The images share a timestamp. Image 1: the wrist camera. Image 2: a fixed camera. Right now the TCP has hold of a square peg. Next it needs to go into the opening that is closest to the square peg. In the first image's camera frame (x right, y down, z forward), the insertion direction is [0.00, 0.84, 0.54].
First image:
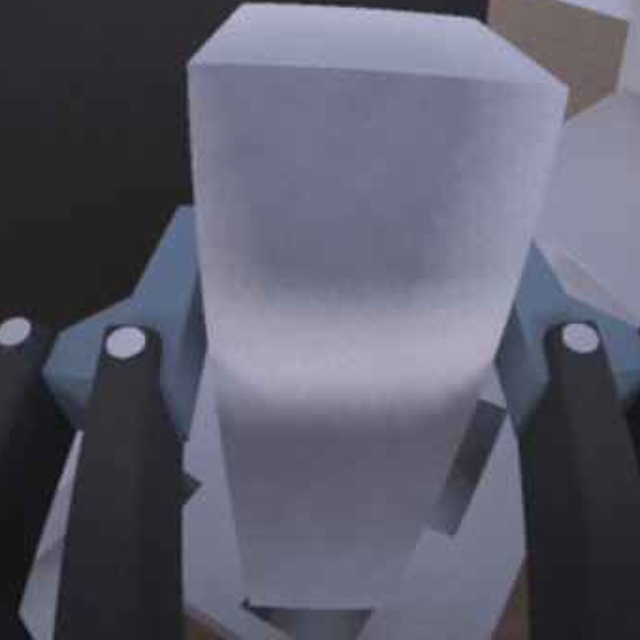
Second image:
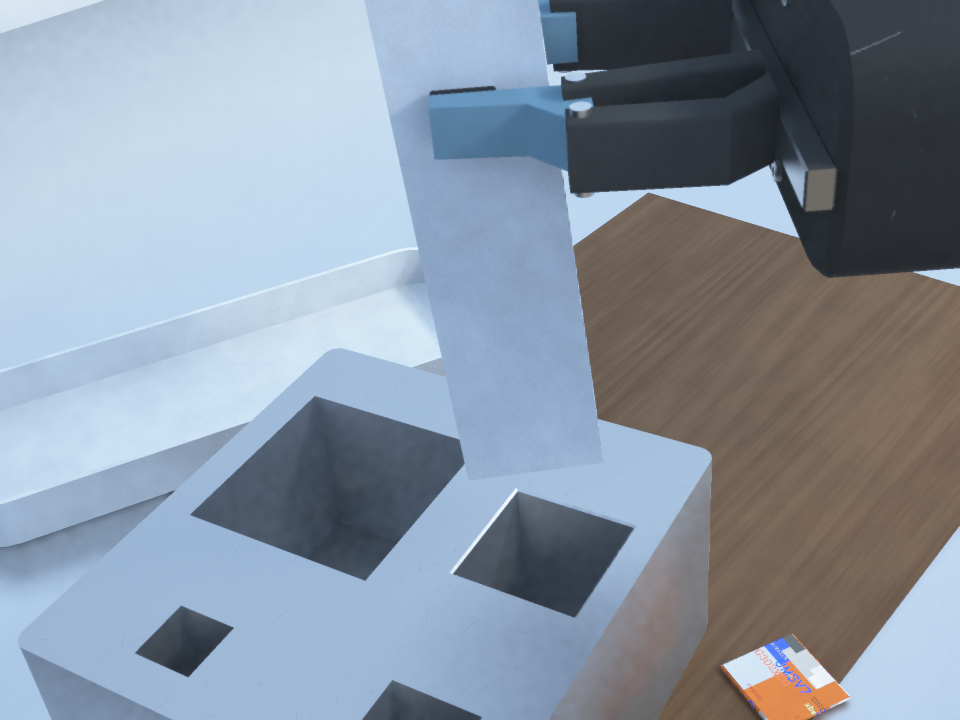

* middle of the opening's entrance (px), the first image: (318, 590)
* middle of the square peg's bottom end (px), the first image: (318, 552)
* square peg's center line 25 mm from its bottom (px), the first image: (322, 514)
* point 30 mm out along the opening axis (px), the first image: (317, 567)
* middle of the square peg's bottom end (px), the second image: (533, 431)
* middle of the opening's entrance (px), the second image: (544, 548)
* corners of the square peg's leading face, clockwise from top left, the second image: (469, 403), (593, 387), (603, 462), (468, 480)
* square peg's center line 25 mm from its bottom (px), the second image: (519, 356)
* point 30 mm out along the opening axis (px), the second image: (538, 471)
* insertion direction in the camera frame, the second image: [0.09, 0.81, 0.58]
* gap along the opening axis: 44.1 mm
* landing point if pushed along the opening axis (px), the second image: (542, 548)
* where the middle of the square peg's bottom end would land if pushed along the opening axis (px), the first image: (319, 588)
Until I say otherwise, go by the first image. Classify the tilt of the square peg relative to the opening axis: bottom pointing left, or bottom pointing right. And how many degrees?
3° left
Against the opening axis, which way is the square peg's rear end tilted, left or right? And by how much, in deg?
3° right
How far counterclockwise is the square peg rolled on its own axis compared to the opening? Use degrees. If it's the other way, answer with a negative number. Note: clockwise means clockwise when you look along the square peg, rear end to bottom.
+30
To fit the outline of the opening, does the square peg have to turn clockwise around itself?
yes
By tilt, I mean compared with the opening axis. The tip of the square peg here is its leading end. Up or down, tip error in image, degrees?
Down 5°
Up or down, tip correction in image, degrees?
Up 5°
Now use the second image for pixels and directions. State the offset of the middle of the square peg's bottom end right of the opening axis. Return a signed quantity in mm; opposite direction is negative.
-0.5
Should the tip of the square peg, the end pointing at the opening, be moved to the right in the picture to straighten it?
No
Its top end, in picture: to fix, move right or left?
right
